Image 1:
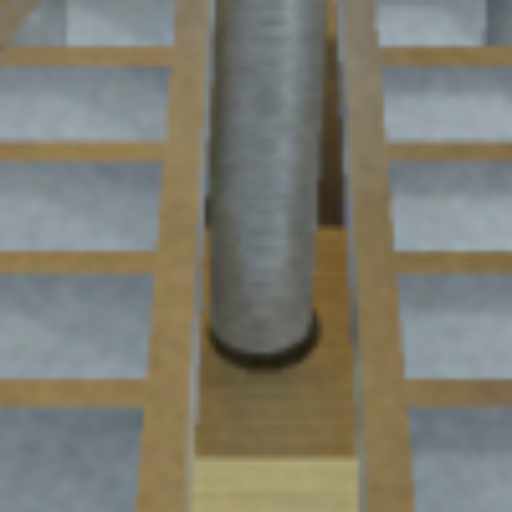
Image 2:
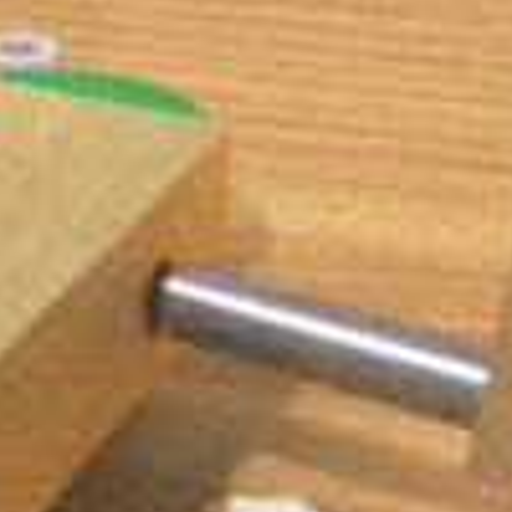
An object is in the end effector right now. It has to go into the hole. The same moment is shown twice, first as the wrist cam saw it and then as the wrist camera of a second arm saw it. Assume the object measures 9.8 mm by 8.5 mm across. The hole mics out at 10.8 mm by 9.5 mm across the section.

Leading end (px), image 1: [259, 319]
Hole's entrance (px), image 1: [264, 329]
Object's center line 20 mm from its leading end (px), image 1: [266, 127]
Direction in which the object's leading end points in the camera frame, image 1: [-0.03, 0.85, 0.52]
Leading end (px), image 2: [173, 293]
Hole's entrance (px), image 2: [158, 296]
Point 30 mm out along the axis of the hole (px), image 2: [403, 354]
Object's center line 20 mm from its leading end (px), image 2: [332, 340]
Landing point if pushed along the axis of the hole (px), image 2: [159, 290]
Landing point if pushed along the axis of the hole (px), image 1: [259, 334]
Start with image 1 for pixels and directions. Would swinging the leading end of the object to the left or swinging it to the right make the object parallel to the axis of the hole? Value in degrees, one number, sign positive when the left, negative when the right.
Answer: -2
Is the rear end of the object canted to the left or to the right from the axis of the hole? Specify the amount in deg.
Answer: 2 deg right
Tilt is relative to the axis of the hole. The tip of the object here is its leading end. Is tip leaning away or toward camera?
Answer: toward
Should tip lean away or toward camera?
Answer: away
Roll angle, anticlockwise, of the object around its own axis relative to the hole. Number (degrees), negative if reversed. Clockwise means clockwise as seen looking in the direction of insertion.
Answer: 0
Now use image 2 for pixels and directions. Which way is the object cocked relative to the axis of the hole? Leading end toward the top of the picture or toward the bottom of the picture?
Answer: Up
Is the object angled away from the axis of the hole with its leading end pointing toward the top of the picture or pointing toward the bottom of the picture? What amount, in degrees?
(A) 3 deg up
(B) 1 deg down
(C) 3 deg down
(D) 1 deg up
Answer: A
